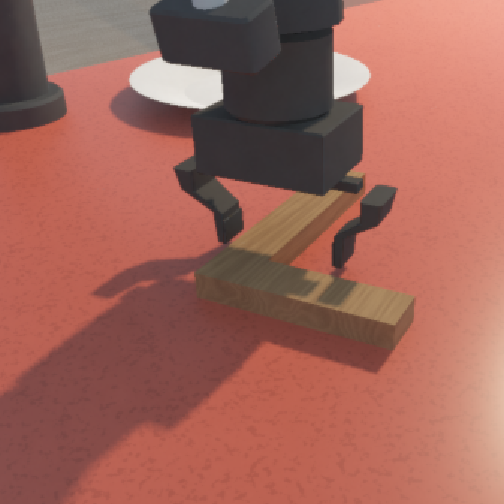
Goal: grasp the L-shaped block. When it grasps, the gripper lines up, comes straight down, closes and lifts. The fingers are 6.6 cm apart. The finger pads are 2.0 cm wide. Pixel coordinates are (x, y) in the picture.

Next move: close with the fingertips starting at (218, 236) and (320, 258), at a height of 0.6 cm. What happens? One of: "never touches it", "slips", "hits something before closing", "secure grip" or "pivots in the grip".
secure grip
